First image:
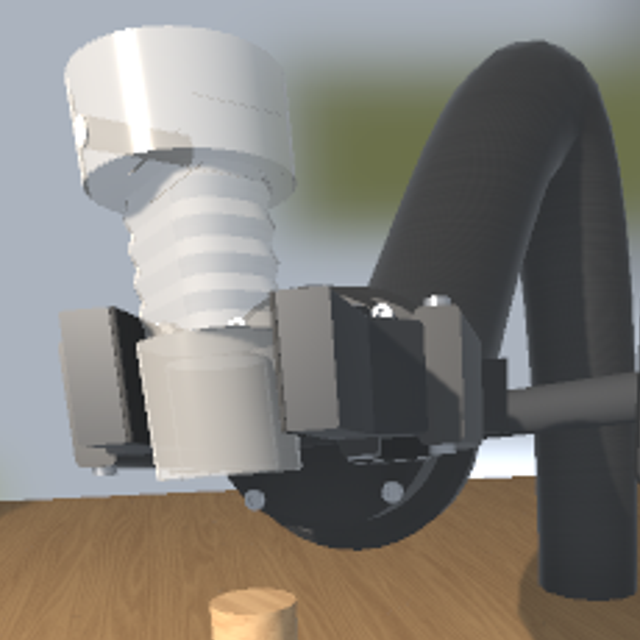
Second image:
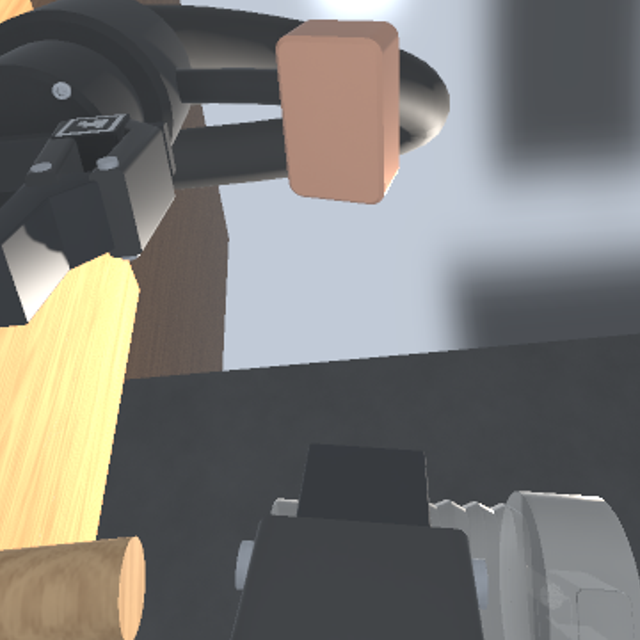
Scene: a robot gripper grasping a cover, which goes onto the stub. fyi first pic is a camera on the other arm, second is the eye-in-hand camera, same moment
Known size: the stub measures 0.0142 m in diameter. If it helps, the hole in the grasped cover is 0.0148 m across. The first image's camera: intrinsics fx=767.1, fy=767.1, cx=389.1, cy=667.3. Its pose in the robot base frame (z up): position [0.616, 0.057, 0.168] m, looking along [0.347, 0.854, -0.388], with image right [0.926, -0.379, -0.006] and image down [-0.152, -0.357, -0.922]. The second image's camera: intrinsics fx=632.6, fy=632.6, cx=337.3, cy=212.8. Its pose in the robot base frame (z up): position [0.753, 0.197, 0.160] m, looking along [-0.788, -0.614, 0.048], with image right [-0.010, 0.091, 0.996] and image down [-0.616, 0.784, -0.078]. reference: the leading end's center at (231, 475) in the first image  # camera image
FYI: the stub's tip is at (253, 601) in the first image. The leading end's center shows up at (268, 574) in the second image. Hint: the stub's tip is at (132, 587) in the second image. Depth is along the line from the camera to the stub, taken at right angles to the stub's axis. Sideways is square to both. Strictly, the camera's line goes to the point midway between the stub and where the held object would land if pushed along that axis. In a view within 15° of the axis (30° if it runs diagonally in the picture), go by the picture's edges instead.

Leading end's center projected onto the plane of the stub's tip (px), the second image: (136, 588)
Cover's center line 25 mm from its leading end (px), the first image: (207, 301)

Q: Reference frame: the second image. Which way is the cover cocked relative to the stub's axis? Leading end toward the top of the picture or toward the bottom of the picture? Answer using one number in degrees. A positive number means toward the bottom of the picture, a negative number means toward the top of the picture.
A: -9

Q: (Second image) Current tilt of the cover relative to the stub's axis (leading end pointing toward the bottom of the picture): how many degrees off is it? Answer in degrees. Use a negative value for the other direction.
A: -9

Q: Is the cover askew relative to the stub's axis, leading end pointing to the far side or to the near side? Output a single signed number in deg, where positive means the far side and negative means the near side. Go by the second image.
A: 0
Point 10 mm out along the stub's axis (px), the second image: (198, 581)
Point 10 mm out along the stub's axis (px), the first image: (248, 542)
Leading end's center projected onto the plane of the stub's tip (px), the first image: (241, 602)

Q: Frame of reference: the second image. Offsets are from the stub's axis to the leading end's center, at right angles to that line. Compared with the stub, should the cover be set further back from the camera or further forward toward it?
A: Further forward

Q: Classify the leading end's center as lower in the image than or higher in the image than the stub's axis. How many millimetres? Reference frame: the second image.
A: 0.2 mm lower

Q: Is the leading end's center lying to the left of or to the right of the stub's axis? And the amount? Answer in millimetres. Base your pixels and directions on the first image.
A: 1.9 mm left

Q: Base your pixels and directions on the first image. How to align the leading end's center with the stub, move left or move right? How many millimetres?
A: 1.9 mm right

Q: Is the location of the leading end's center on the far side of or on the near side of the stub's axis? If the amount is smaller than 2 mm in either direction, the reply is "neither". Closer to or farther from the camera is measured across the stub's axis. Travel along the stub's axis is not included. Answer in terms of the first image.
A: neither

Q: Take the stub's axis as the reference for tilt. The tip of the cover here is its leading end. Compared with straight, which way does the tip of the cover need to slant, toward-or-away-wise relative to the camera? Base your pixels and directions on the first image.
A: Away from the camera

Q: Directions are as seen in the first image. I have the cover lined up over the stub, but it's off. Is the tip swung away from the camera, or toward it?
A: Toward the camera.
